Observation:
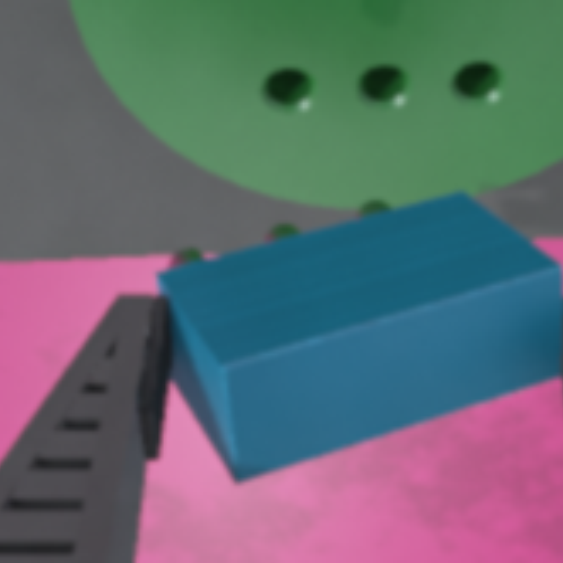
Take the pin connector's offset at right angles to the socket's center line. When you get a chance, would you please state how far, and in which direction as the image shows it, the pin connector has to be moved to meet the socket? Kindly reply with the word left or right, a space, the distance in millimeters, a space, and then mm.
right 14.2 mm
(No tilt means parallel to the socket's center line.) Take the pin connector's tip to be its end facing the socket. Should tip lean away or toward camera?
toward
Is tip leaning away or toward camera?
away
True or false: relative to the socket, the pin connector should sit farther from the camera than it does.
False
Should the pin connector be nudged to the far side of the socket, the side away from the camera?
No
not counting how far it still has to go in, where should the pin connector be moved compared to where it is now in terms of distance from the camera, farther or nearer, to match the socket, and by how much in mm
nearer, 8.9 mm
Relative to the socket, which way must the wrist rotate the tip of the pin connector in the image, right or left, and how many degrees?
Right, 20.9 degrees
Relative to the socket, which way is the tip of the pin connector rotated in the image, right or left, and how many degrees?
Left, 20.9 degrees
